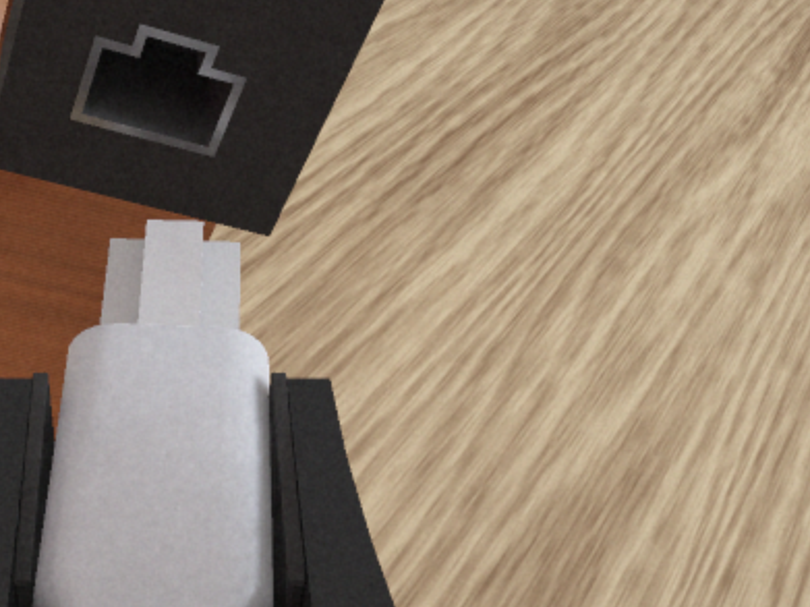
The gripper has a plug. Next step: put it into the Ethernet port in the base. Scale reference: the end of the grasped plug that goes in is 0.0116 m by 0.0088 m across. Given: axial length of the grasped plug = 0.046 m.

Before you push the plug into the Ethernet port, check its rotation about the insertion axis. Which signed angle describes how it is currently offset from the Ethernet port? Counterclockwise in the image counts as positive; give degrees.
+17°

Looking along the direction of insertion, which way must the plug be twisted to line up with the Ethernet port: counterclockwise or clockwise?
clockwise

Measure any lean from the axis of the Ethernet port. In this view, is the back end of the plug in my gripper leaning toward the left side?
Yes

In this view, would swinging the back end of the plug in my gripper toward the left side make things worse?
Yes

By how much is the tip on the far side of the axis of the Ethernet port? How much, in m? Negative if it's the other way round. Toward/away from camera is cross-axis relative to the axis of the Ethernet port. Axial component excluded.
0.013

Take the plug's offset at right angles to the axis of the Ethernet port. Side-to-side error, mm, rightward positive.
2 mm
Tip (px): [174, 266]
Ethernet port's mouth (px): [157, 98]
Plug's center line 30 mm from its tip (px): [159, 524]
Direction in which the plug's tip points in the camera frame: [0.05, -0.72, 0.69]
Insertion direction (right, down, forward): [0.00, -0.74, 0.68]
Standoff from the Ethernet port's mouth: 0.008 m
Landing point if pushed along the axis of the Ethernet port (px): [174, 211]
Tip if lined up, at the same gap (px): [156, 152]
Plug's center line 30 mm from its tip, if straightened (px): [178, 530]
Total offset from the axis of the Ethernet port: 0.013 m
